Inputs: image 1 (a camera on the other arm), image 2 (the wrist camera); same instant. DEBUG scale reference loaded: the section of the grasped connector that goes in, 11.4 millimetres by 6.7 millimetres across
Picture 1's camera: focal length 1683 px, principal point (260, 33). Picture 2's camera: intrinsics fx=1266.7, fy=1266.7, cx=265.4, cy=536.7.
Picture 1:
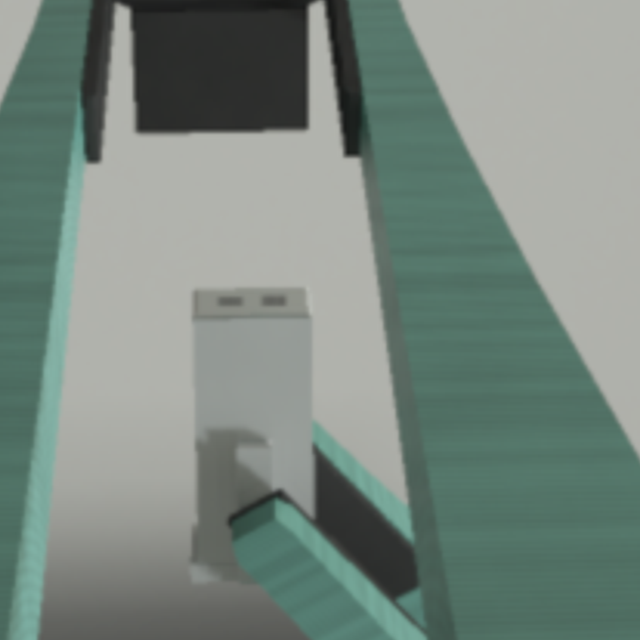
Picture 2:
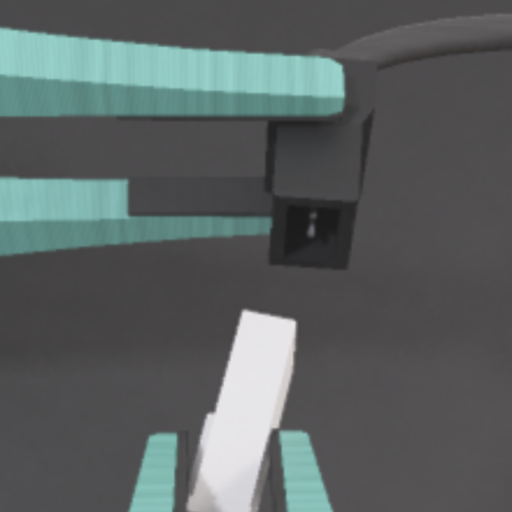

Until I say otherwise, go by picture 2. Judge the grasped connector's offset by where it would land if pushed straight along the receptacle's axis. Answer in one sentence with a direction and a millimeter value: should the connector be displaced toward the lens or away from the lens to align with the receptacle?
It should be displaced 2.6 mm away from the lens.
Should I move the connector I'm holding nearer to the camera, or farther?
I should move it farther.
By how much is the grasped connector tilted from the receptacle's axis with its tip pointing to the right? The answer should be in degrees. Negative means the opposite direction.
9
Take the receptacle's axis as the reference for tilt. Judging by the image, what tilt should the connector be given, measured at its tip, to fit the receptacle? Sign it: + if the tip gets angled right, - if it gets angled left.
-9°
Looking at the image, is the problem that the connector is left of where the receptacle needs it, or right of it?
It's left of it.
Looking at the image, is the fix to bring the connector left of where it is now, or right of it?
The fix is to bring it right.
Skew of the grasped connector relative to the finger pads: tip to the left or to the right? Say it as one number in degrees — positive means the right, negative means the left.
14
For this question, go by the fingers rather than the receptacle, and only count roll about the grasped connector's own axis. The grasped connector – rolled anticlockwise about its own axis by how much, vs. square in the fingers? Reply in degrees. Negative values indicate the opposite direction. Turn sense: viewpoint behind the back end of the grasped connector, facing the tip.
0
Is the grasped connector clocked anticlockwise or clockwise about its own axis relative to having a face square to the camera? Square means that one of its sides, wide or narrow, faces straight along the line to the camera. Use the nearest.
Anticlockwise
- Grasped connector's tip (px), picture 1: (251, 301)
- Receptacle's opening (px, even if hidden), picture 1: (221, 107)
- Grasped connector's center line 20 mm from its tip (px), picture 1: (254, 485)
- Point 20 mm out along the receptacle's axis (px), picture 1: (225, 286)
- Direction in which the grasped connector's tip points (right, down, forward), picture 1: [-0.01, -0.96, -0.27]
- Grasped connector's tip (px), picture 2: (269, 339)
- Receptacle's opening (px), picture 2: (311, 234)
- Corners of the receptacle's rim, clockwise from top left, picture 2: (287, 204), (341, 208), (334, 262), (283, 258)
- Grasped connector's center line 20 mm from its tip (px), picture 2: (233, 476)
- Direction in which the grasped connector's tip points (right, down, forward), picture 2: [0.22, -0.89, 0.39]
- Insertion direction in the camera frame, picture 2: [0.07, -0.92, 0.40]
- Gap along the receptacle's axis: 18.7 mm
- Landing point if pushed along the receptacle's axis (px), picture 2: (277, 220)
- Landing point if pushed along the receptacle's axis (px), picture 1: (250, 129)
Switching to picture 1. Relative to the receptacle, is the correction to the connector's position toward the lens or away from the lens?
Away from the lens
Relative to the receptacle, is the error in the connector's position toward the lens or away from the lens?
Toward the lens
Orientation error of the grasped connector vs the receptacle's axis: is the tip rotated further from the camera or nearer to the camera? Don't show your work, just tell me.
Further
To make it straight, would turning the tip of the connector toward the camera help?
Yes
